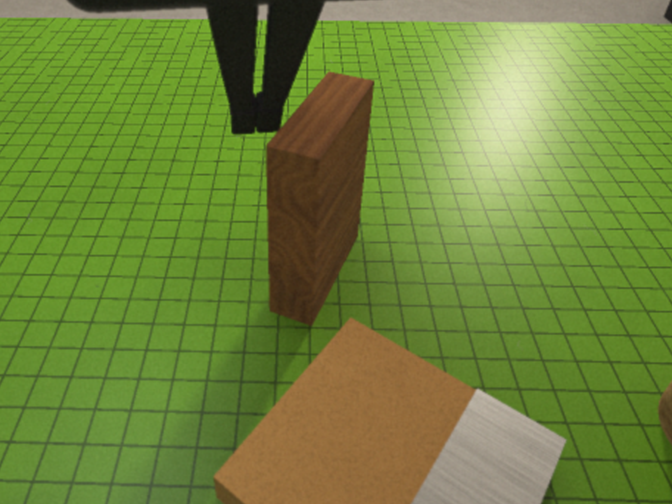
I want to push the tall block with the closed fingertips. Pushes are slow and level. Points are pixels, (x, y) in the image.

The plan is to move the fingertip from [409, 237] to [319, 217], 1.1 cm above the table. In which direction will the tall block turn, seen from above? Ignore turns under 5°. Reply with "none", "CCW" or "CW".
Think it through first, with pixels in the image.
In the image, it goes mostly left.
The center of mass is at [320, 199]. Projected to the push's height, it's at [317, 250].
The push's line passes above the center of mass.
Pushing left, above the center of mass, turns it counterclockwise.
Answer: CCW
